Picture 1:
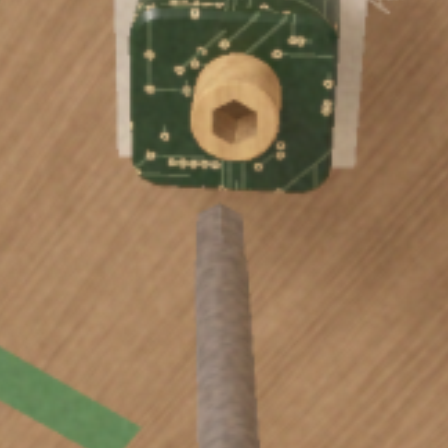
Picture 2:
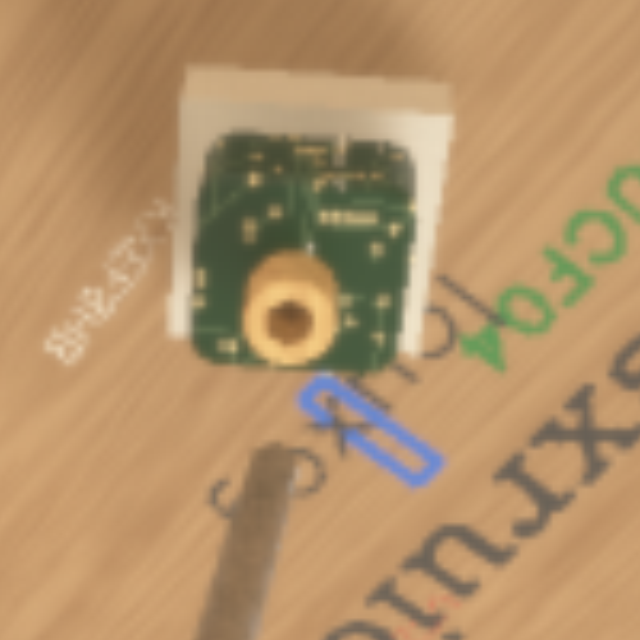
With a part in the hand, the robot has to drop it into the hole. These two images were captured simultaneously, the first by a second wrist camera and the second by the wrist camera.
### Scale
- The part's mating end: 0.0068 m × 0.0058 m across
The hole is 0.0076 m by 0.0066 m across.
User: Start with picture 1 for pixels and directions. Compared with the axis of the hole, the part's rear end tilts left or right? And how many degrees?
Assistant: Right, 5.3 degrees
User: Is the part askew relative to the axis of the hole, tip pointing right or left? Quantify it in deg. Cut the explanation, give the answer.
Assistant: Left, 5.3 degrees
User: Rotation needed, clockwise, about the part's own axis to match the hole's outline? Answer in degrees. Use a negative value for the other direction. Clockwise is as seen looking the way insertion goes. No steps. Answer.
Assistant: -1.6
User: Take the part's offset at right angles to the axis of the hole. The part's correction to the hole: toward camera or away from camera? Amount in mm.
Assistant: Away from camera, 2.9 mm.
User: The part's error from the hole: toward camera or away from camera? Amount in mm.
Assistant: Toward camera, 2.9 mm.
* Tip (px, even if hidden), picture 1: (219, 224)
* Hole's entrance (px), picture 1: (234, 122)
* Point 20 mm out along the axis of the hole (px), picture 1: (225, 192)
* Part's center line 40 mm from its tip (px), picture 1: (227, 411)
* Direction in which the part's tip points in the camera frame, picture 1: [-0.03, -0.65, 0.76]
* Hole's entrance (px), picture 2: (288, 323)
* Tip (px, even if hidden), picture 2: (275, 463)
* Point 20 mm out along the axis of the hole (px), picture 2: (282, 393)
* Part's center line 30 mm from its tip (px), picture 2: (237, 595)
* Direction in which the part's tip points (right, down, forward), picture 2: [0.21, -0.62, 0.75]
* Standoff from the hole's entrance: 33.0 mm
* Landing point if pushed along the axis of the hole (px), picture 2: (287, 342)
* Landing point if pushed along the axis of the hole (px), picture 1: (234, 105)
